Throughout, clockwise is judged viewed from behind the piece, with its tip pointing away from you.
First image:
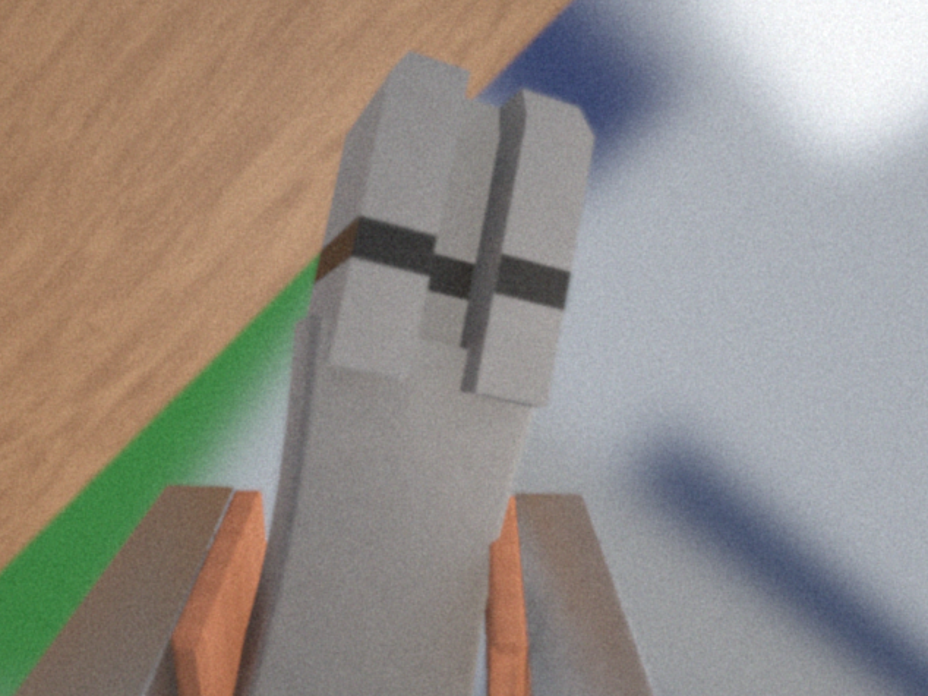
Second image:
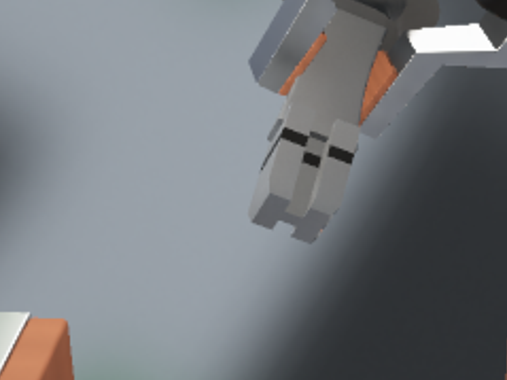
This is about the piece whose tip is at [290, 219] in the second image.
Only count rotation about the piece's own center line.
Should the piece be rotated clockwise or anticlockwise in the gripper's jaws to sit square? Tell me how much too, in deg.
anticlockwise, 19°
